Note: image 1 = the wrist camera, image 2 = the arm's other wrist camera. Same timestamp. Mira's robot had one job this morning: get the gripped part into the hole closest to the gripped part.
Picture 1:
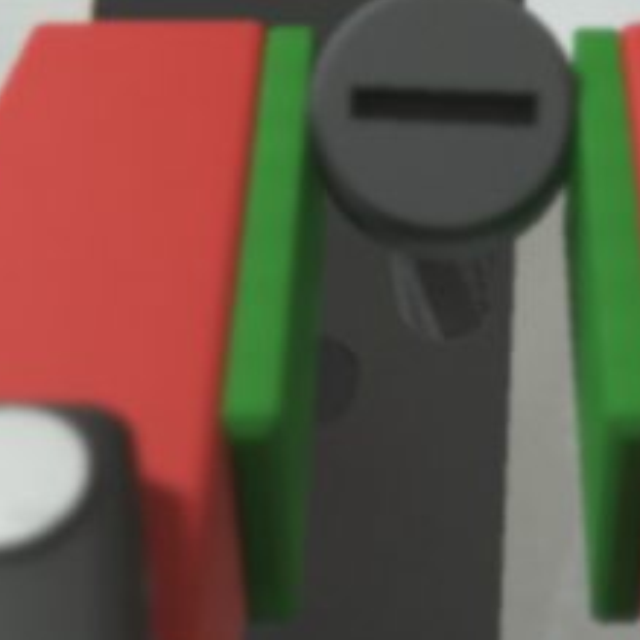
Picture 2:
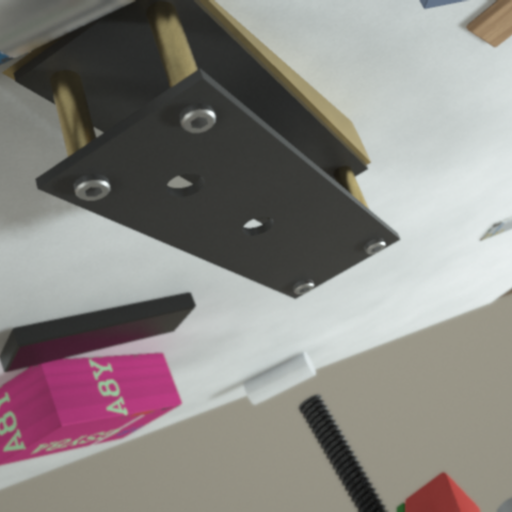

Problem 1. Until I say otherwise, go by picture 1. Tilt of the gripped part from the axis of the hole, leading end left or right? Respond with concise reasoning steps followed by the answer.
Leading end at x=444, y=298
30 mm back along its center line: x=444, y=149
If it were straight, that would be at x=581, y=191
The difference has a component of 134.6 px left
At about 26.26 px/mm, that's 134.6 / 26.26 = 5.1 mm
Its rear end leans asin(5.1 / 30) = 10° that way, so its leading end points right
Final answer: Right
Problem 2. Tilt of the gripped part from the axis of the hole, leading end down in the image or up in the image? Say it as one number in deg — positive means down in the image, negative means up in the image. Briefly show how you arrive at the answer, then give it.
Leading end at x=444, y=298
30 mm back along its center line: x=444, y=149
If it were straight, that would be at x=581, y=191
The difference has a component of 40.4 px up in the image
At about 26.14 px/mm, that's 40.4 / 26.14 = 1.5 mm
Its rear end leans asin(1.5 / 30) = 3° that way, so its leading end points down in the image
Final answer: 3
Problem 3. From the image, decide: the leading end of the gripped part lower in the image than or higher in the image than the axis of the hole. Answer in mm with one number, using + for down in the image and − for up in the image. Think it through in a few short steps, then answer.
Leading end at x=444, y=298, hole at x=316, y=380
Gap along the axis ≈ 37.5 mm
Pushed straight in, it lands at x=355, y=366
Its miss has a component of 14.9 px up in the image
Scale that way ≈ 13.78 px/mm
Offset = 14.9 / 13.78 = 1.1 mm
Final answer: -1.1
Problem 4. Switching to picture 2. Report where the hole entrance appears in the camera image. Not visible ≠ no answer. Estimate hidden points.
x=258, y=226
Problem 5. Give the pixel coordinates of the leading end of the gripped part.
x=309, y=401
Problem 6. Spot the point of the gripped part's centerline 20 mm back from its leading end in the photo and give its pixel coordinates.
x=364, y=497
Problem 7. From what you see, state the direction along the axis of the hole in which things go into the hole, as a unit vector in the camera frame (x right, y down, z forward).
[-0.37, -0.84, 0.40]
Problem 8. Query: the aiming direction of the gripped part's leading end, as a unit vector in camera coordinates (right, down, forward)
[-0.53, -0.75, 0.39]
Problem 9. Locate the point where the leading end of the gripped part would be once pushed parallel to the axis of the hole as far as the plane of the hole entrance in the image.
x=250, y=234
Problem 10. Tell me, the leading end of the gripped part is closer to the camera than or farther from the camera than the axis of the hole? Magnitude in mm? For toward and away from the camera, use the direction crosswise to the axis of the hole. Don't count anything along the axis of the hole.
Farther, 2.2 mm
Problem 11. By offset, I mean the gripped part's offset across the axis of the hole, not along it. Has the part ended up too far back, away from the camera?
Yes
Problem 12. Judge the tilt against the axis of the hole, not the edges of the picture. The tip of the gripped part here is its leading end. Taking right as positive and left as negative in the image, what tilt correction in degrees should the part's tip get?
10°
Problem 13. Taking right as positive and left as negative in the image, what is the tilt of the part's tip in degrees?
-10°
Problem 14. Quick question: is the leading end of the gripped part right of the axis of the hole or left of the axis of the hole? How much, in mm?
Left, 2.0 mm
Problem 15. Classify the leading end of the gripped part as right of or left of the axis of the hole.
Left
